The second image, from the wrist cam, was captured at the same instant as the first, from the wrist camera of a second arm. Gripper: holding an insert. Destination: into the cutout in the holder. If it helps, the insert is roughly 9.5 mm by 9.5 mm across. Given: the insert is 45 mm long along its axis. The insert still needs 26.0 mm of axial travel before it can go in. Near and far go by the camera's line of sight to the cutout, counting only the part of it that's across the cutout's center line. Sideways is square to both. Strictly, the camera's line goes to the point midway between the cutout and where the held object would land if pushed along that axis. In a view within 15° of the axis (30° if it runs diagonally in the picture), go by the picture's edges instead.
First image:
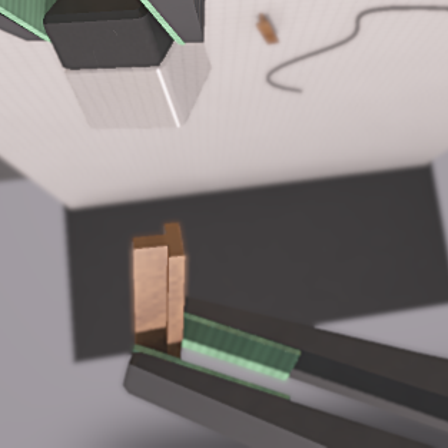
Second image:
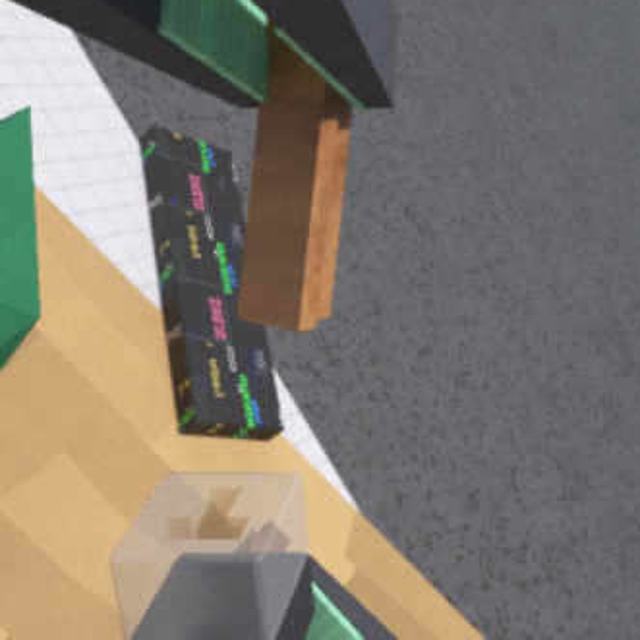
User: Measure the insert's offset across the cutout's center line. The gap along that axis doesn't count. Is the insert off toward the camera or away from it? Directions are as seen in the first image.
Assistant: toward

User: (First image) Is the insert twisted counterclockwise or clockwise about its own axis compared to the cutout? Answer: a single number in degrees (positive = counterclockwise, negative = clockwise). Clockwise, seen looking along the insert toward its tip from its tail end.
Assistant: -25

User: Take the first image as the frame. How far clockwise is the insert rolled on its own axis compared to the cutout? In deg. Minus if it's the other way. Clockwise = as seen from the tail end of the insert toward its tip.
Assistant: +25

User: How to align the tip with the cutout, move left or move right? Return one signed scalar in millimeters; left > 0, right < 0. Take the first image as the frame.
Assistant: -9.3

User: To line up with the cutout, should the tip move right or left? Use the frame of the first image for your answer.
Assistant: Right
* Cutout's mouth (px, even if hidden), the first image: (153, 97)
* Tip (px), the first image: (157, 240)
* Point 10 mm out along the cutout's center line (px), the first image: (168, 137)
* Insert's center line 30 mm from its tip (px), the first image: (157, 339)
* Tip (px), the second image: (294, 321)
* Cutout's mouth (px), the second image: (210, 512)
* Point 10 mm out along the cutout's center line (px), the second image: (201, 445)
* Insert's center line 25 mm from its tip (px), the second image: (315, 122)
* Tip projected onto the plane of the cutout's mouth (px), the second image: (311, 497)
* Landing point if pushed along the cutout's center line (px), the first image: (114, 140)

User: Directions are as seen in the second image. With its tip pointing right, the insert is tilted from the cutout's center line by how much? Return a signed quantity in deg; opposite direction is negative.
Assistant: -12

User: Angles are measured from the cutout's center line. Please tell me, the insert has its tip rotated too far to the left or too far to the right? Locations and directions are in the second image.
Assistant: Too far to the left.
